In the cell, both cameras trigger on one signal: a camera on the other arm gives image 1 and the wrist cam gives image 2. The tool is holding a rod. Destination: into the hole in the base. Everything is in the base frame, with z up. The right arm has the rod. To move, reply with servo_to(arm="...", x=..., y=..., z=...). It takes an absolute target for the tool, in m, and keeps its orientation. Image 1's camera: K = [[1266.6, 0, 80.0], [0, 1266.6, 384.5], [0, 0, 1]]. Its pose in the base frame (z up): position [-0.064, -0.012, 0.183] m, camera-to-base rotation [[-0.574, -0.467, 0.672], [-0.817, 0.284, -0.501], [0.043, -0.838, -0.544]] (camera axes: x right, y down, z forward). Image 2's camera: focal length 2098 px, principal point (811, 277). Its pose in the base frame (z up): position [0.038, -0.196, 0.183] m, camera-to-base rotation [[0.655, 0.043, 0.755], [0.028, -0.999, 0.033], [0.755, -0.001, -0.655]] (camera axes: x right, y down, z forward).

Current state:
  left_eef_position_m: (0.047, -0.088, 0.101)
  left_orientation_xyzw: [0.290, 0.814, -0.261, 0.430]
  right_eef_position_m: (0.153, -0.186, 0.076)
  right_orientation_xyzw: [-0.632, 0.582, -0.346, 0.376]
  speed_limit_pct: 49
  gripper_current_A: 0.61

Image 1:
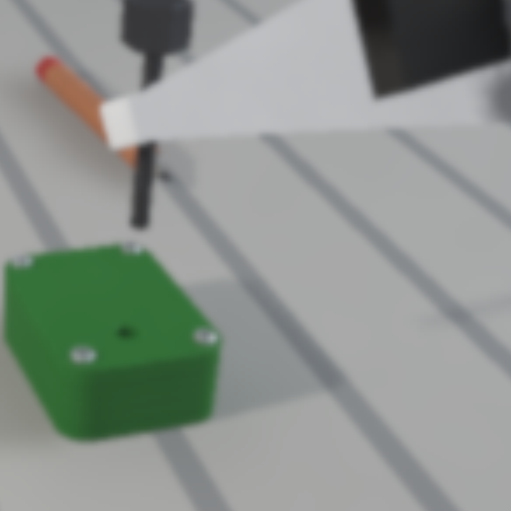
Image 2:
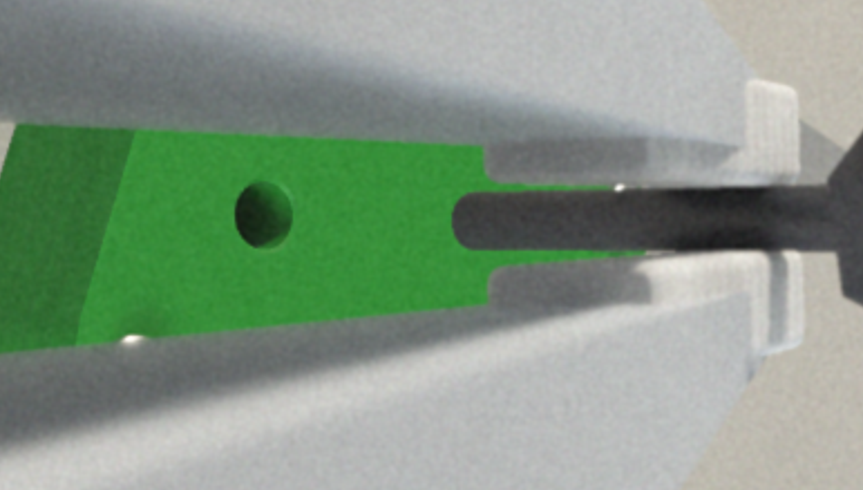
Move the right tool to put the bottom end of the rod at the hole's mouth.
servo_to(arm="right", x=0.153, y=-0.185, z=0.047)

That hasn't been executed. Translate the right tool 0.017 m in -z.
servo_to(arm="right", x=0.153, y=-0.186, z=0.059)

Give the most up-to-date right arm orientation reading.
[-0.632, 0.582, -0.346, 0.376]
